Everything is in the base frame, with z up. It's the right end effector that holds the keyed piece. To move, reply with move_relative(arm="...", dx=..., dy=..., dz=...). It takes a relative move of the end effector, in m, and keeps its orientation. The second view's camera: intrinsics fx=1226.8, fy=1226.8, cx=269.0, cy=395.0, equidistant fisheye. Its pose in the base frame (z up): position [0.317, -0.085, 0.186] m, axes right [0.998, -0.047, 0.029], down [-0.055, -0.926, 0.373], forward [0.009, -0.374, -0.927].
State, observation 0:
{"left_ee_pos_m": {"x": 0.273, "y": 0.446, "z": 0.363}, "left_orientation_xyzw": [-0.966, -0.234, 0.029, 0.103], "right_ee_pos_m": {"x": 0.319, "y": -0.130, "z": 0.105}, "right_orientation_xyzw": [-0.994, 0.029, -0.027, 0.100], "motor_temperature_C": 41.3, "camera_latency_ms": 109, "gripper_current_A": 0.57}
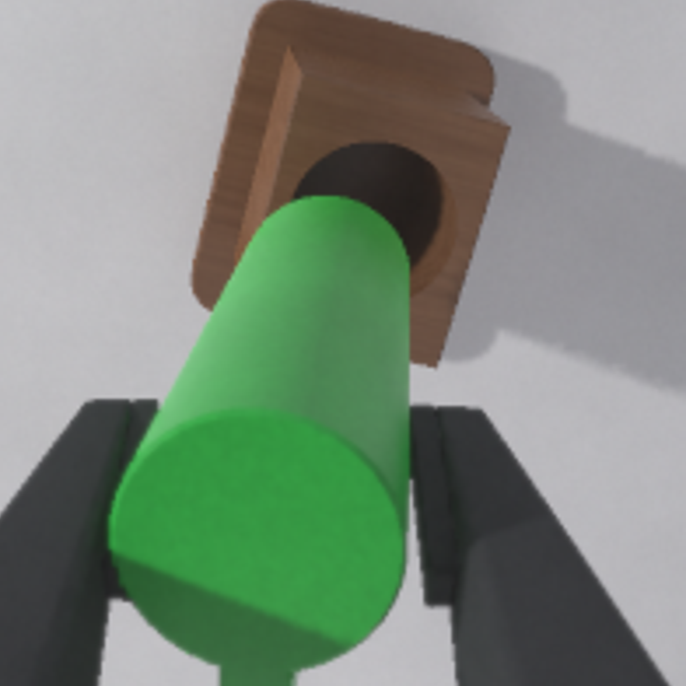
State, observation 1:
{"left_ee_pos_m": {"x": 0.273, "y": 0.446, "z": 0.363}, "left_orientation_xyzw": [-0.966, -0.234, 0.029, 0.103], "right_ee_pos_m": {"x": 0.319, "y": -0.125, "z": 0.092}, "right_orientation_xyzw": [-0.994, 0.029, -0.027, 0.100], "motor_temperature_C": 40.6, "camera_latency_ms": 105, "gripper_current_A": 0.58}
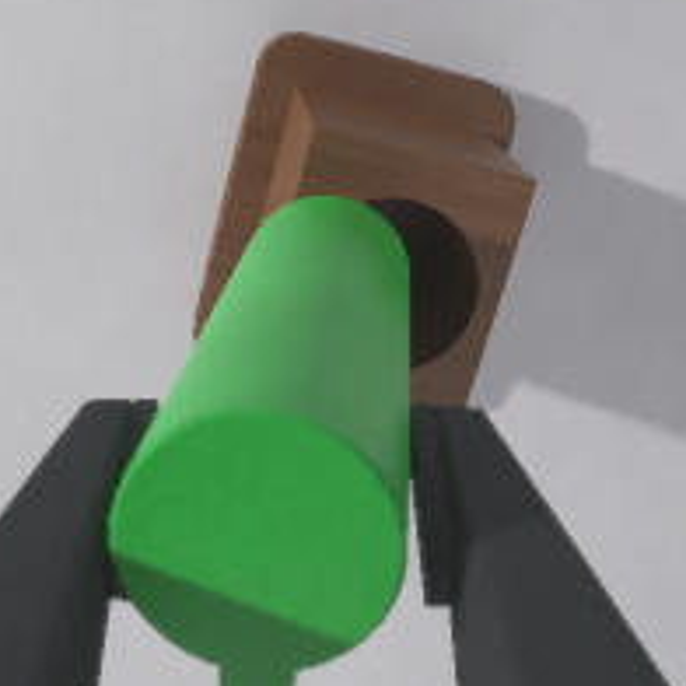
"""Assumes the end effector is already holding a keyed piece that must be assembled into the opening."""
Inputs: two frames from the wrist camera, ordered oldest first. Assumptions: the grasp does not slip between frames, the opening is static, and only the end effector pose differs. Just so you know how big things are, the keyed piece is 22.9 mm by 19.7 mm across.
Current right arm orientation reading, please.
[-0.994, 0.029, -0.027, 0.100]
